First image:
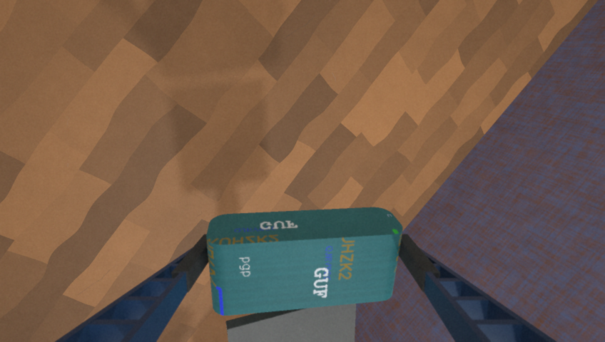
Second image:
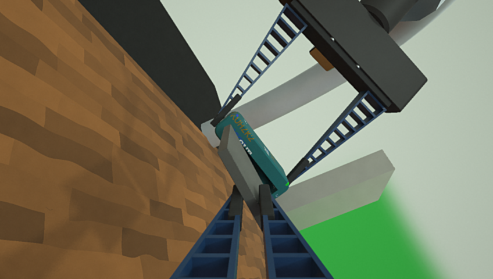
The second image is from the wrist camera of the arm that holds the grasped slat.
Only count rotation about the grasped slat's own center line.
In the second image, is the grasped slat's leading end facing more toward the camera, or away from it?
Away
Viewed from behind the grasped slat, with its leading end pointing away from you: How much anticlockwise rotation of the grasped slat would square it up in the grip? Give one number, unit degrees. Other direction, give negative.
-27.1
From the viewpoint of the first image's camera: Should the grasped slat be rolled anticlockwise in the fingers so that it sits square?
Yes
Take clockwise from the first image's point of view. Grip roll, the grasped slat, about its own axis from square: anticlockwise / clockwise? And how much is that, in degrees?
27.1 degrees clockwise
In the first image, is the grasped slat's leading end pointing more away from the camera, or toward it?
Toward
